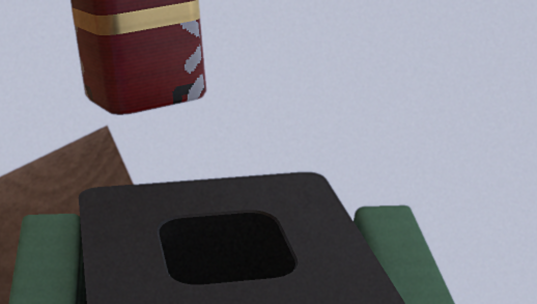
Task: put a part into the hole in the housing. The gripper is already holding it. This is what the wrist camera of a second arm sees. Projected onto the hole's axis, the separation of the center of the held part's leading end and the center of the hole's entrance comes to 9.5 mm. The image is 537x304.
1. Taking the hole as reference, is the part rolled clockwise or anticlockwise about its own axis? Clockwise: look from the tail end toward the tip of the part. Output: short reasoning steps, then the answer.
Across its tip, its midline runs from [99, 106] to [189, 87]
Matched to the hole, that would run from [96, 103] to [193, 90]
So it's rolled about 16° anticlockwise
Answer: anticlockwise

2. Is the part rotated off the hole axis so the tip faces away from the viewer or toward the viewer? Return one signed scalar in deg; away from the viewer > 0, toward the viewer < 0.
-8

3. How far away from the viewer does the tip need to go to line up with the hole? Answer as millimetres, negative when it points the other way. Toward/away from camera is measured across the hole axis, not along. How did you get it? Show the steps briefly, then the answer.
Tip at [145, 96], hole at [225, 244]
Gap along the axis ≈ 9.5 mm
Pushed straight in, it lands at [148, 184]
Its miss has a component of 60.9 px away from the viewer
Scale that way ≈ 5.19 px/mm
Offset = 60.9 / 5.19 = 11.7 mm
Answer: -11.7

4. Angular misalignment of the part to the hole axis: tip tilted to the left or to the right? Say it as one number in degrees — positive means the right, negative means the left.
5

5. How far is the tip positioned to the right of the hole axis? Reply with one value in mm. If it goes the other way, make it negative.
-7.4

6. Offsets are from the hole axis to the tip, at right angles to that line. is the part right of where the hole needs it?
no
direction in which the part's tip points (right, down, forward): [0.10, 0.90, 0.42]
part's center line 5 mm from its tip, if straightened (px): [143, 46]
